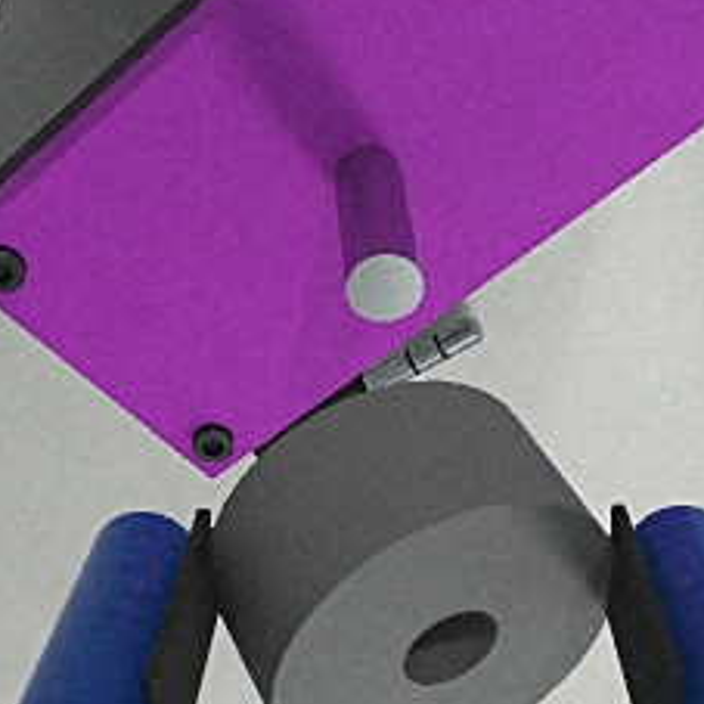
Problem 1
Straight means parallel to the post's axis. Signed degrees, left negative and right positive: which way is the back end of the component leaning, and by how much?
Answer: +19°
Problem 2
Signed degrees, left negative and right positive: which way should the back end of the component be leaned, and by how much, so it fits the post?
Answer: -19°
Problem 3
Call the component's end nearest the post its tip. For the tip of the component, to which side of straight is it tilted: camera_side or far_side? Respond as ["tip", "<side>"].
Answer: ["tip", "camera_side"]
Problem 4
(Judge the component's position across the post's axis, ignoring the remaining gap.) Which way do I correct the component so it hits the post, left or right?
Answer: right
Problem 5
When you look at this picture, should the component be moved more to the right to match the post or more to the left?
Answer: right
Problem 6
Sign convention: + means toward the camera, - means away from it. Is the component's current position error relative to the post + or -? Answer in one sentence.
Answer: The error is -.
